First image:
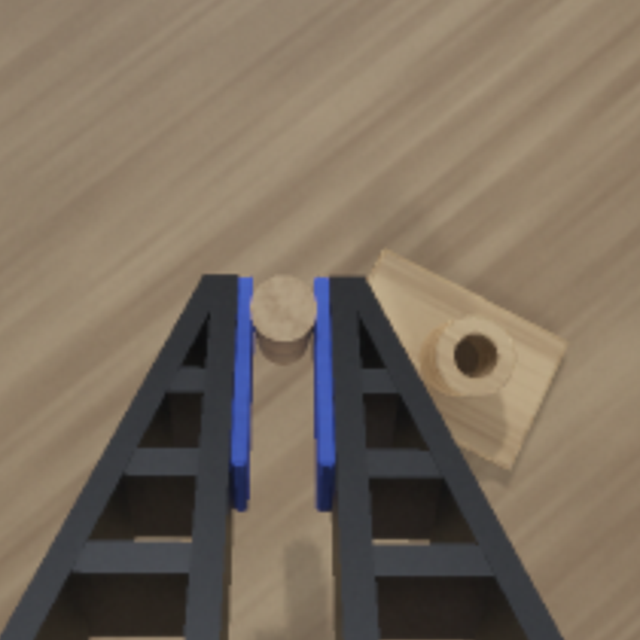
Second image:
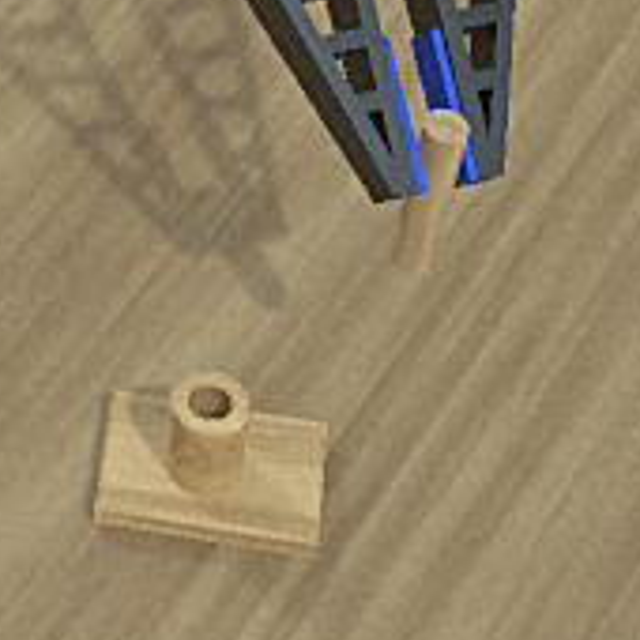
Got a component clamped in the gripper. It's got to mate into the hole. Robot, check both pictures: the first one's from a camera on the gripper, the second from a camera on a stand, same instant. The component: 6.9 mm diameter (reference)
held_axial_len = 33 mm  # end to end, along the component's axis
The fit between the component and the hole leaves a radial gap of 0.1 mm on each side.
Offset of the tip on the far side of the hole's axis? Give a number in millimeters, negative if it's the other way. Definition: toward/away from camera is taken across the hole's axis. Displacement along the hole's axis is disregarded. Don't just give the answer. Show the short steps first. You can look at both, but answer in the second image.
The second image: tip at (411, 257), hole at (210, 401)
The first image: tip at (283, 339), hole at (476, 355)
Let g be the gap along the axis, d the offset away from the second image's camera, and s the offset to the right in the second image
s ≈ 28.4 mm
In the second image it looks 27.5 mm out along the axis: 0.62 g + 0.79 d - 0.04 s = 27.5
In the first image it looks -24.8 mm out along the axis: 0.21 g - 0.6 d - 0.77 s = -24.8
Solving: g = 27.6 mm, d = 14.6 mm
Answer: 14.6
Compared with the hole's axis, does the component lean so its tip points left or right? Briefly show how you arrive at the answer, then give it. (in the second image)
Tip at (411, 257)
30 mm back along its center line: (443, 136)
If it were straight, that would be at (434, 130)
The difference has a component of 9.9 px right
At about 6.67 px/mm, that's 9.9 / 6.67 = 1.5 mm
Its rear end leans asin(1.5 / 30) = 3° that way, so its tip points left
Answer: left
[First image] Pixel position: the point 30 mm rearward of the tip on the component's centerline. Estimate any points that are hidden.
(283, 311)
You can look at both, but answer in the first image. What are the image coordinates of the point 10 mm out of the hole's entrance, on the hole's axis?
(490, 353)
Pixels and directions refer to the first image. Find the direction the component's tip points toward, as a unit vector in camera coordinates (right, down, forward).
[0.01, 0.22, 0.98]
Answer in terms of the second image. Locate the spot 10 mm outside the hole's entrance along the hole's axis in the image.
(215, 363)
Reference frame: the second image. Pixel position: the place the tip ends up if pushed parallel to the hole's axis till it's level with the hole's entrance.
(392, 365)
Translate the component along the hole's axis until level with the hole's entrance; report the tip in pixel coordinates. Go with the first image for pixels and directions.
(278, 347)
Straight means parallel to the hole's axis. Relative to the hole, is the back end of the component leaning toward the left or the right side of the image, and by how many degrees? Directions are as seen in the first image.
Toward the left side, 2 degrees
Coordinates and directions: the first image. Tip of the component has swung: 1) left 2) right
2
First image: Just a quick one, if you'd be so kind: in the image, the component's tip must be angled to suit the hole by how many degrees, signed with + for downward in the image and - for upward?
-3°
